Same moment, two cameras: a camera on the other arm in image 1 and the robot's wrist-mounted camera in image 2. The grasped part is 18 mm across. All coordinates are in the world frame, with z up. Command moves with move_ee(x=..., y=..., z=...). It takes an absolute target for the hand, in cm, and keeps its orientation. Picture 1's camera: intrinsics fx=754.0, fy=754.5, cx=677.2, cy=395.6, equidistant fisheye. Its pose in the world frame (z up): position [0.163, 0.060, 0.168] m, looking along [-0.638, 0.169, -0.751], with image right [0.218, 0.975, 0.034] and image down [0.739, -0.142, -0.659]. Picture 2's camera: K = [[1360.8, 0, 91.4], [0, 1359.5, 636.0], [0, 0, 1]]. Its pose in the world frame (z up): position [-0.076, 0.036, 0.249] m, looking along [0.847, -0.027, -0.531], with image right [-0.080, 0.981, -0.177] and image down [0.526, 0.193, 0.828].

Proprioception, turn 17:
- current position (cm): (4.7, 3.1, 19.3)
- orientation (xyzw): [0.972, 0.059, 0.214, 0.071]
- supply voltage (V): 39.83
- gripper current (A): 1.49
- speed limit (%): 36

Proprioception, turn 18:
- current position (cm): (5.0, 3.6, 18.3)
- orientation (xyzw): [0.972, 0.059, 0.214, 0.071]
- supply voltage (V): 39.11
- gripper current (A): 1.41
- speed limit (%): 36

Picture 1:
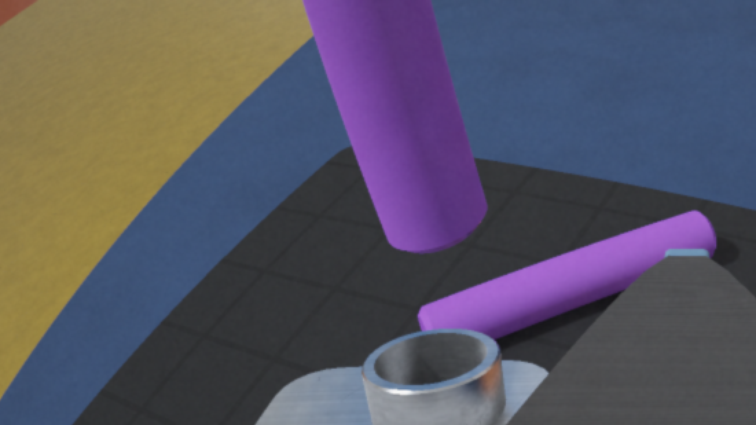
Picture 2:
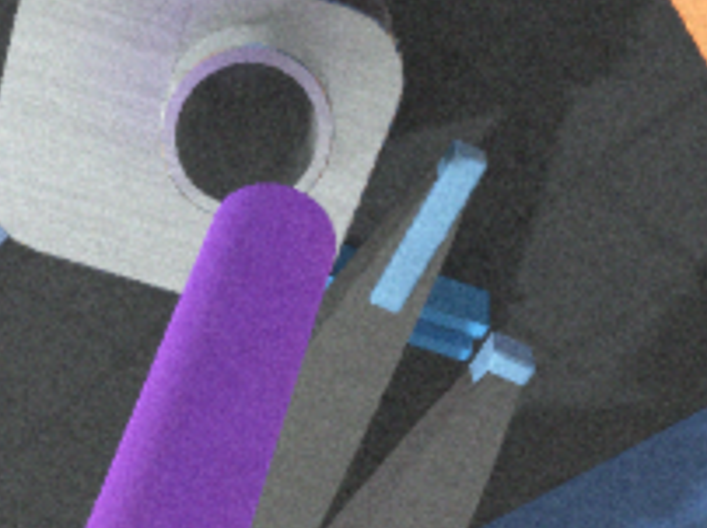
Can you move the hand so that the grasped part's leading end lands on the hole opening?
move_ee(x=5.5, y=2.9, z=15.8)
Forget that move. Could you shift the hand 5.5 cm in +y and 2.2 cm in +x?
move_ee(x=7.2, y=9.1, z=18.3)
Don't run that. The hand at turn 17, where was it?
(4.7, 3.1, 19.3)
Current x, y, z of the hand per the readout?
(5.0, 3.6, 18.3)
